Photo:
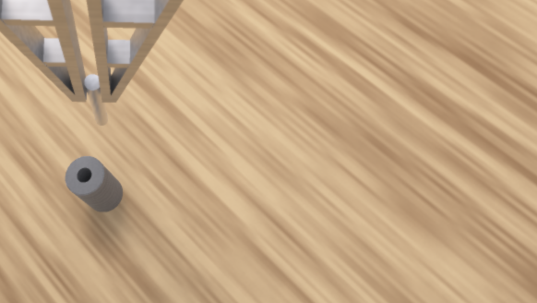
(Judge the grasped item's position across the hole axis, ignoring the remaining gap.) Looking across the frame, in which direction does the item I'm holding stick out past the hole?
To the right.
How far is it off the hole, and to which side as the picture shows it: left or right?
13 mm to the right
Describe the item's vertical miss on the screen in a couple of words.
Too far up
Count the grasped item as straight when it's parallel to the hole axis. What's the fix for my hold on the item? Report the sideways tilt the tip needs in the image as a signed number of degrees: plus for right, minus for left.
16°
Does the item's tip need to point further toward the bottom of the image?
Yes
